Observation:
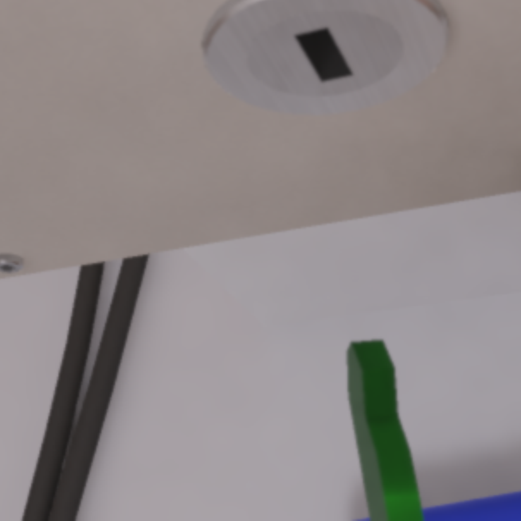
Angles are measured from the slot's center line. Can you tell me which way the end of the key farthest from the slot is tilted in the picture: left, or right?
Right
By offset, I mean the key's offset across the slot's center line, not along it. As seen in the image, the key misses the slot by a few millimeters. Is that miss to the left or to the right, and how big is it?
To the right, 1 mm
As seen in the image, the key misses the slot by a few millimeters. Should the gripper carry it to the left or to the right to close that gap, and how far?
To the left, 1 mm
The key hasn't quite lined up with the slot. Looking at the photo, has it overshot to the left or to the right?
It has overshot to the right.
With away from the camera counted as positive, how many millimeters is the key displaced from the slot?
5 mm
